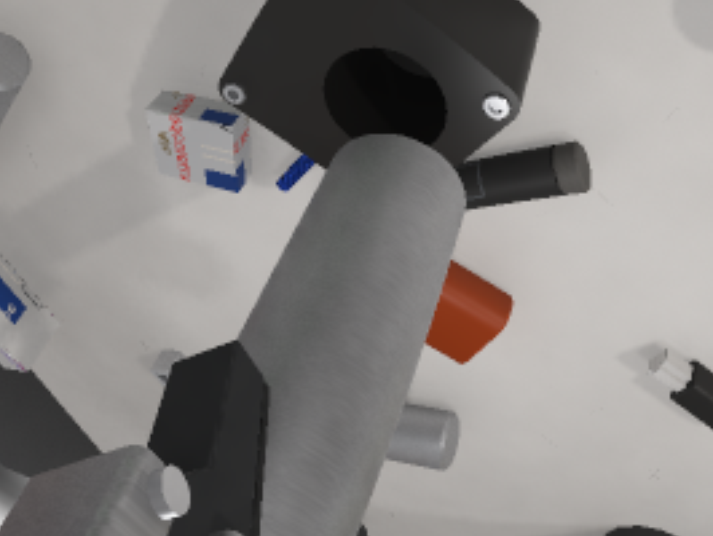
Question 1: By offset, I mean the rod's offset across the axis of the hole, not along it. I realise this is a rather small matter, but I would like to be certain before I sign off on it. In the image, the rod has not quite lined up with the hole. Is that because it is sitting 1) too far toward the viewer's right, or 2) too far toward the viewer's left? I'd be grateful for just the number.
1
